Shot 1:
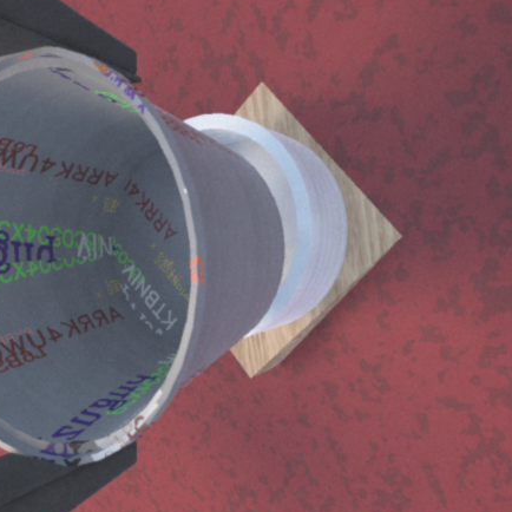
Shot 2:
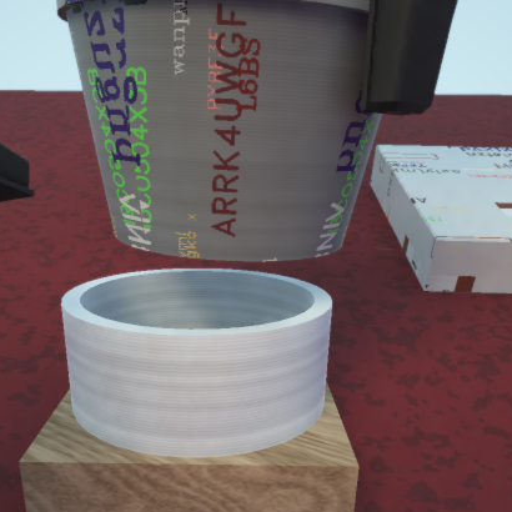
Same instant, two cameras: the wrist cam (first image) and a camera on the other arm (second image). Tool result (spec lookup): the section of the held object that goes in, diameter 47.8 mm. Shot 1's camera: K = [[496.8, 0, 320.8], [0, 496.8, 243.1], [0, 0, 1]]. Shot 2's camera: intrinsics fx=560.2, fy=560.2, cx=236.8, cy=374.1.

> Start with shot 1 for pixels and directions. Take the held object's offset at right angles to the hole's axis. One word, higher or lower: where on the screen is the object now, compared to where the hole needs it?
lower

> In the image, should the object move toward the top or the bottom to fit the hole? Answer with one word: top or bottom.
top

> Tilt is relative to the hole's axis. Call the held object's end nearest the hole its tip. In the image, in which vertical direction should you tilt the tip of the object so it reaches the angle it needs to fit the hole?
Down

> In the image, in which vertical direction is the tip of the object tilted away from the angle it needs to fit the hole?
Up

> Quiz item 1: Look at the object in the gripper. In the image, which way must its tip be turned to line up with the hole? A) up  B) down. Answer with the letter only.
B

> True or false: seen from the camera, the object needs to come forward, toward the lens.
False

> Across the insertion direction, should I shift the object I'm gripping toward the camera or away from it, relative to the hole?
I should shift it away from the camera.

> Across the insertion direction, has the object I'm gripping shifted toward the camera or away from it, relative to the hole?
It has shifted toward the camera.
